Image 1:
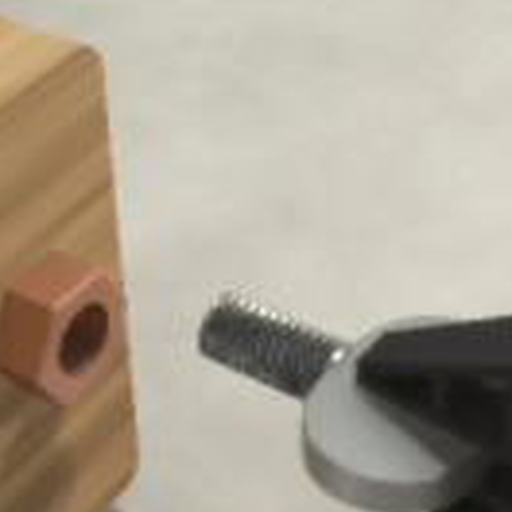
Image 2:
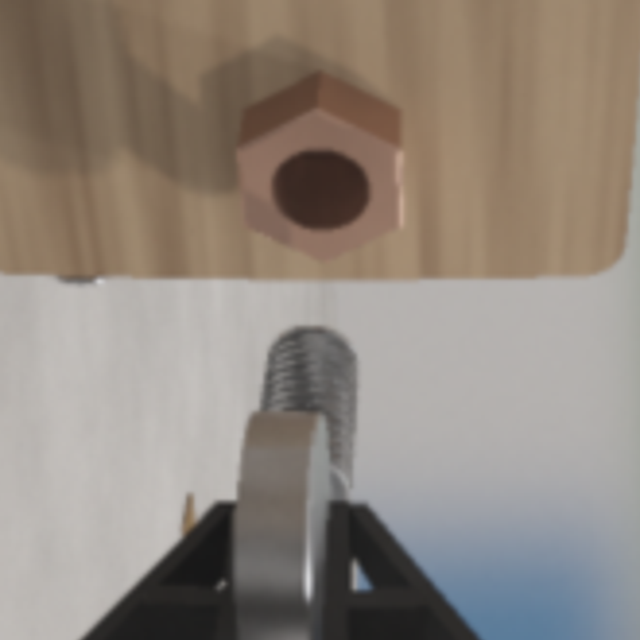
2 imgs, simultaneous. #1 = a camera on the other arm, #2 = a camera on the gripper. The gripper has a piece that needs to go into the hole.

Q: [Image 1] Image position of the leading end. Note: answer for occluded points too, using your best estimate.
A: (217, 324)
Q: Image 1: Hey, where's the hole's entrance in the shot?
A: (84, 340)
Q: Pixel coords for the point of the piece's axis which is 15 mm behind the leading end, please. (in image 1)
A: (311, 365)
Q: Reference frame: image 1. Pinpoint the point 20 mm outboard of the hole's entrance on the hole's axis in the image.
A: (207, 392)
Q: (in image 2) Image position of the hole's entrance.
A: (320, 190)
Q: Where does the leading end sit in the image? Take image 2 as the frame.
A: (313, 358)
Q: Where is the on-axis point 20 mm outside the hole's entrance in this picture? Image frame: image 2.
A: (312, 308)
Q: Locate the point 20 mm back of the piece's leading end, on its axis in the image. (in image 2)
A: (299, 494)
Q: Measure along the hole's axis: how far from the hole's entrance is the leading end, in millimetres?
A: 12 mm
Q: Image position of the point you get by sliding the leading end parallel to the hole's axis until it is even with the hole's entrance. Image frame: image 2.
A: (318, 284)
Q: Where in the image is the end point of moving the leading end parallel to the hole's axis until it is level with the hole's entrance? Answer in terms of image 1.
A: (142, 293)
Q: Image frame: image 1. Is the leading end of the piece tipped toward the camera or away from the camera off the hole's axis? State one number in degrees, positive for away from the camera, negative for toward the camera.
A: -1
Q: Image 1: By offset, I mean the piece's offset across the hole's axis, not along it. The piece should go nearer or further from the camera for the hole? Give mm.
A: Nearer, 9 mm.
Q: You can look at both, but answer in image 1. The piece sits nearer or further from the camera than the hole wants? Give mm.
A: Further, 9 mm.
